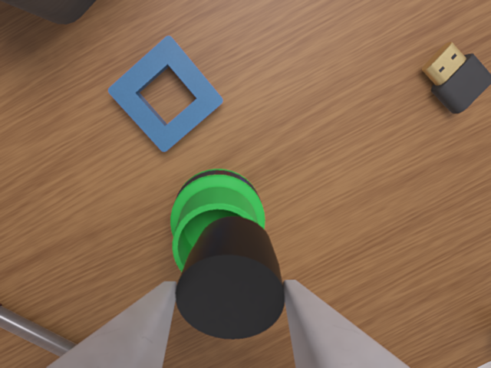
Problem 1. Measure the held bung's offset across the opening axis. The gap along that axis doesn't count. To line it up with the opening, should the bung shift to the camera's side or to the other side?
the other side

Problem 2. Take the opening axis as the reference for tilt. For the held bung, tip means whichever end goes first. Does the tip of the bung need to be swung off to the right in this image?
No.

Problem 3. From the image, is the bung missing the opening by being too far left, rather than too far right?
No

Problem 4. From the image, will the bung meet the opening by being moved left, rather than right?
Yes

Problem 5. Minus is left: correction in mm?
-6.4 mm

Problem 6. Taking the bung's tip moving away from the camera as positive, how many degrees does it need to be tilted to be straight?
12.5°
